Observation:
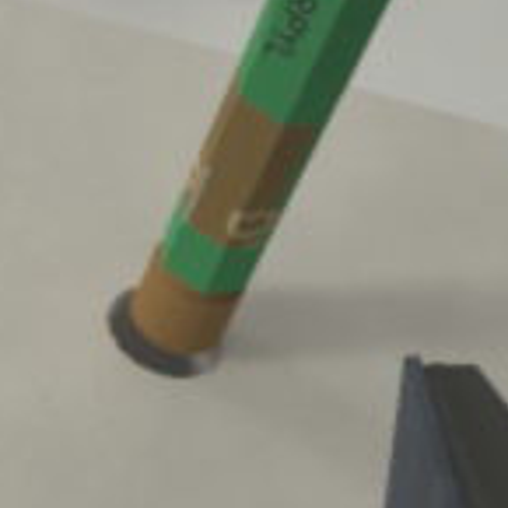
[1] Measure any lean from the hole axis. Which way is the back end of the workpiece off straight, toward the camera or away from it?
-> Away from the camera, by 2°.
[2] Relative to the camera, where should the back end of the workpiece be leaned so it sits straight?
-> Toward the camera
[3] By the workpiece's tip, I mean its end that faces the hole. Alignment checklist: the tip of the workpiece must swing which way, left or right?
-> right
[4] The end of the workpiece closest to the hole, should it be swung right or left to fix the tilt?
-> It should be swung right.
